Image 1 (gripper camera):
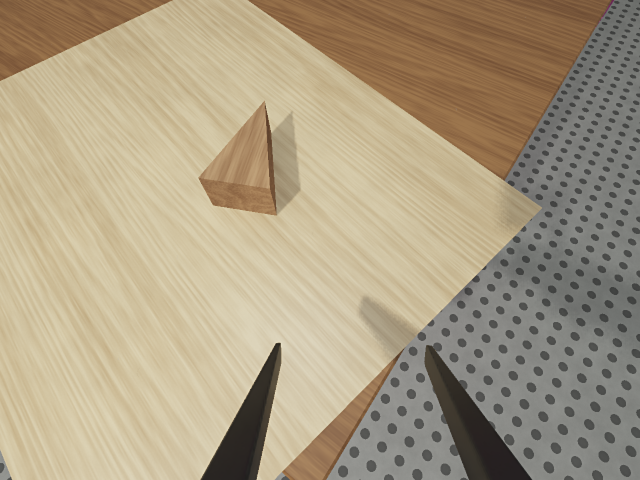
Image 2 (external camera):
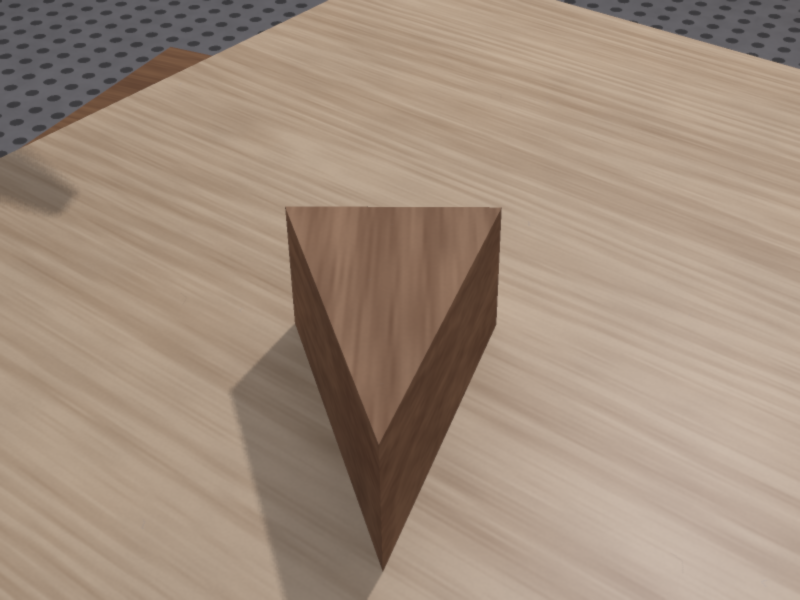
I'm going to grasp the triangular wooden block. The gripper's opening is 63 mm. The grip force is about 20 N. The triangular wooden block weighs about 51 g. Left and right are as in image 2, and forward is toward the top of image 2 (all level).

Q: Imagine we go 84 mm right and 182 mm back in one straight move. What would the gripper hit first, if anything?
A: Nothing
